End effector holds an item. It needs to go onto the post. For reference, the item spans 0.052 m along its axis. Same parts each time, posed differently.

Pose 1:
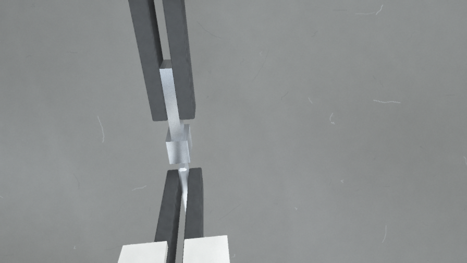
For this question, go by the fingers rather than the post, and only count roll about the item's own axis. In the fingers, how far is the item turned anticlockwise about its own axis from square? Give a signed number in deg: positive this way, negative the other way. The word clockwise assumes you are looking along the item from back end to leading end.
0
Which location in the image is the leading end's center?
(181, 154)

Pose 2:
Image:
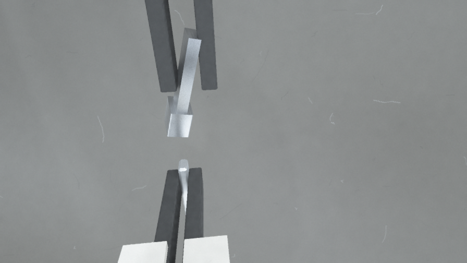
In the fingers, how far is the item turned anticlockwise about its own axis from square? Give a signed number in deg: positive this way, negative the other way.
12
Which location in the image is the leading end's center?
(176, 127)

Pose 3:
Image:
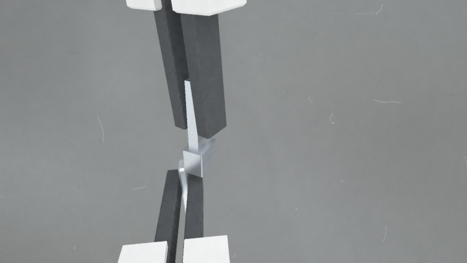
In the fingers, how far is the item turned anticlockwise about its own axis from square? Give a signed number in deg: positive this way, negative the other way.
13
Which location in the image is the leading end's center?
(200, 166)

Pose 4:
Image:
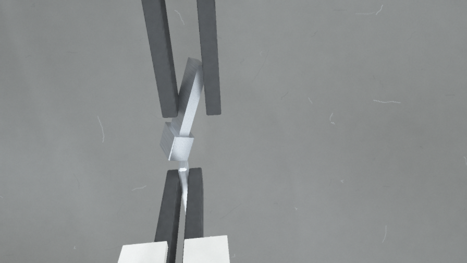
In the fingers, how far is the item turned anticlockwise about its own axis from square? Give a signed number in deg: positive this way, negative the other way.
27
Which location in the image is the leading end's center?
(173, 152)

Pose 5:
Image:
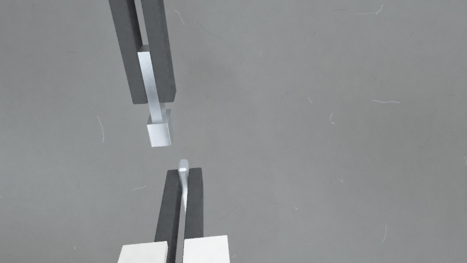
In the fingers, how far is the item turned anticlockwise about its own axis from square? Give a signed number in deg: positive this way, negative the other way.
0
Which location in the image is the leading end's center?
(163, 138)

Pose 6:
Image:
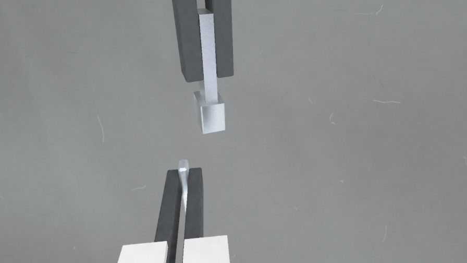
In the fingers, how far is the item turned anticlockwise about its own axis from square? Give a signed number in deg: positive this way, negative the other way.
0
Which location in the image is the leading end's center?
(210, 123)

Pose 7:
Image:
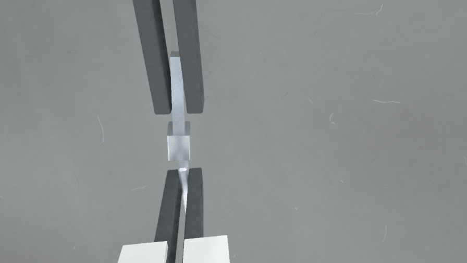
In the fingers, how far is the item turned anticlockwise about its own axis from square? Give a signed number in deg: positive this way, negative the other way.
8
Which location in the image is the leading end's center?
(179, 152)

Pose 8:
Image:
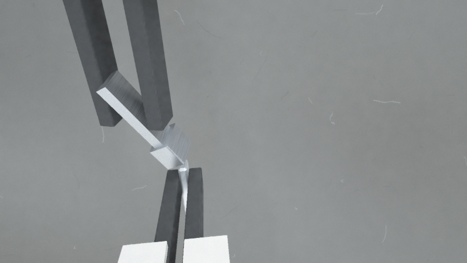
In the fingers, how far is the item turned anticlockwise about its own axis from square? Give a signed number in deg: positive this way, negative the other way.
3
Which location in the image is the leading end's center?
(179, 154)
